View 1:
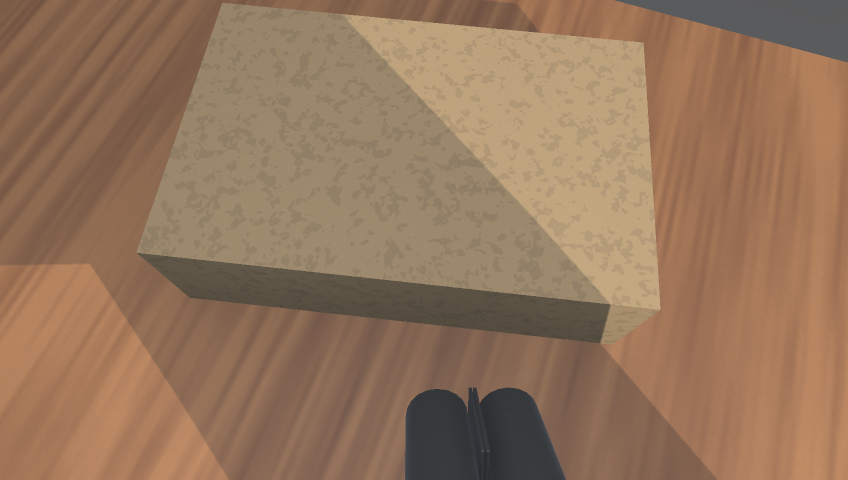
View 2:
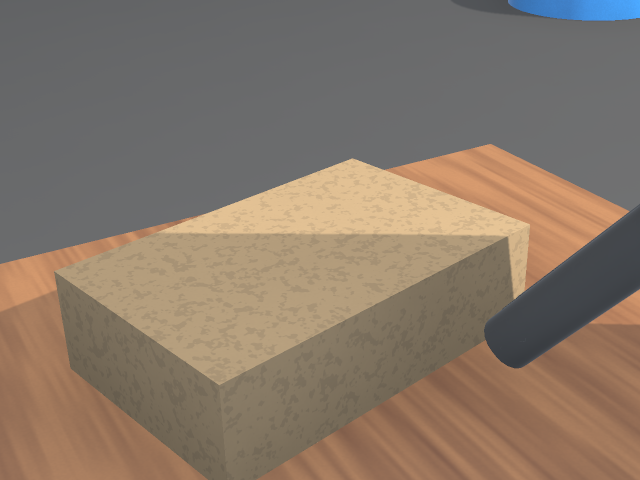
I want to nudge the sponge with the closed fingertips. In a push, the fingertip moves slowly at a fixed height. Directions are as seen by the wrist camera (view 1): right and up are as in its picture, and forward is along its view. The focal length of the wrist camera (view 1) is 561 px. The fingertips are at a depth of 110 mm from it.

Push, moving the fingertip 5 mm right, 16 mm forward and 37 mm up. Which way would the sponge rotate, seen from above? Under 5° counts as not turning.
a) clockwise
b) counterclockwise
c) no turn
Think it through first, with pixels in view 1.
The push goes from (471, 417) to (489, 231).
In view 1, it goes mostly up.
The center of mass is at (414, 171). Projected to the push's height, it's at (414, 156).
The push's line passes right of the center of mass.
Pushing up, right of the center of mass, turns it counterclockwise.
Answer: b
